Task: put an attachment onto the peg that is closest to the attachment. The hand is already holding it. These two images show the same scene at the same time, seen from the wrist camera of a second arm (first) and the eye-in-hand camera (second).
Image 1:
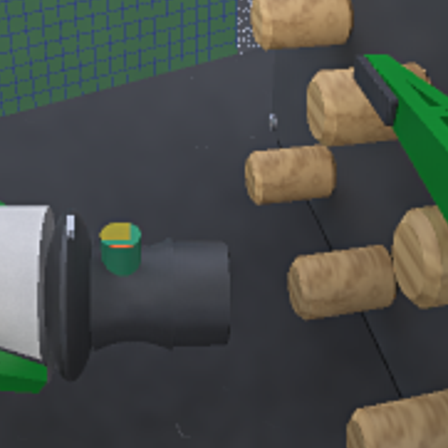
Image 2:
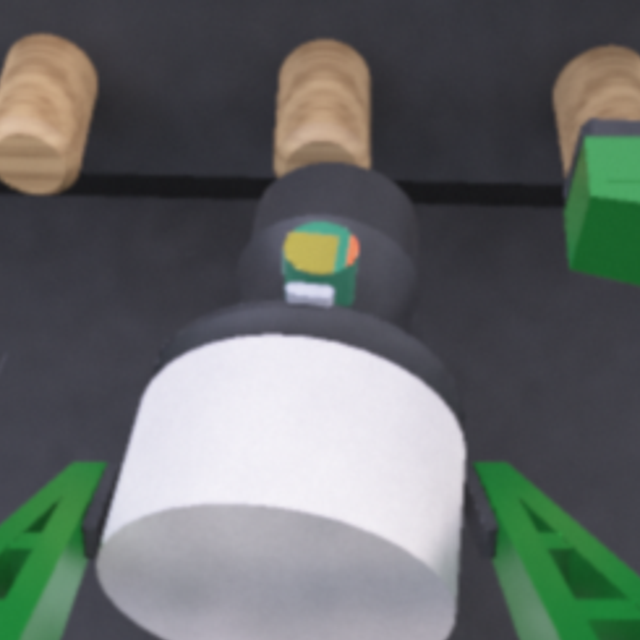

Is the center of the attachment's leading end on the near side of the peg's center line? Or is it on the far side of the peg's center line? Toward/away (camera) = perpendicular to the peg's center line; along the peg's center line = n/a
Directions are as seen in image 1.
near side

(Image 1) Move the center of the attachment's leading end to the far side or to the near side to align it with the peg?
far side

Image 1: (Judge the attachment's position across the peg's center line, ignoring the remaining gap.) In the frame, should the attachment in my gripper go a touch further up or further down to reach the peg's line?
down

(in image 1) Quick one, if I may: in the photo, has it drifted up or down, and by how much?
Up, 1.4 mm

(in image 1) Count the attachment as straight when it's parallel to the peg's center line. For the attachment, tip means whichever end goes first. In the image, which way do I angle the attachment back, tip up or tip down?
Tip up

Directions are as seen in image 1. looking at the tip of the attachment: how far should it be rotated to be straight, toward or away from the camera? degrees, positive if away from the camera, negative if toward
+3°

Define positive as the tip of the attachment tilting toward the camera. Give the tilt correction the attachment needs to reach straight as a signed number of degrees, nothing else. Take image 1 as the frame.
-3

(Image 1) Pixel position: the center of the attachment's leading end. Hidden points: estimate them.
[225, 293]

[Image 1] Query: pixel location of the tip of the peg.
[295, 289]

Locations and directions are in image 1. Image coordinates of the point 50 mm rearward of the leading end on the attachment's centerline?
[24, 294]

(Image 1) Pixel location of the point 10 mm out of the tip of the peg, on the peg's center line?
[257, 294]

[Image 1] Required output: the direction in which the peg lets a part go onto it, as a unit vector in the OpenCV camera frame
[1.00, -0.08, 0.03]

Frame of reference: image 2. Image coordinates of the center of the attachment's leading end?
[337, 229]

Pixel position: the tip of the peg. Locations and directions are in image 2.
[321, 171]

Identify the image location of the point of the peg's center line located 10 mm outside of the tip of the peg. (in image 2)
[320, 211]

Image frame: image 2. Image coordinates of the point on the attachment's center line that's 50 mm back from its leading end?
[293, 486]

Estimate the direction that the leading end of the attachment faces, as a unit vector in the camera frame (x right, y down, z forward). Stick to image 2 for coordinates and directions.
[0.14, -0.84, 0.53]

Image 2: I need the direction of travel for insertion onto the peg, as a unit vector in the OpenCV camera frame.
[0.04, -0.86, 0.51]

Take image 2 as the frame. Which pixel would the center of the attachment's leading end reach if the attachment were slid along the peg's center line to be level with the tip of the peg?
[338, 148]

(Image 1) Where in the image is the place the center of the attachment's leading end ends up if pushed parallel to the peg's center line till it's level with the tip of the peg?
[300, 283]

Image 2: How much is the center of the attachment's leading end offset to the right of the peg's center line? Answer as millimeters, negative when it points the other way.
2.9

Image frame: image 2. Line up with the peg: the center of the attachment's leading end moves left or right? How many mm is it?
left, 2.9 mm

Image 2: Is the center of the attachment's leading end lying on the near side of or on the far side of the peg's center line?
near side

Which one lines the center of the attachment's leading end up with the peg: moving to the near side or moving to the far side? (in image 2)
far side
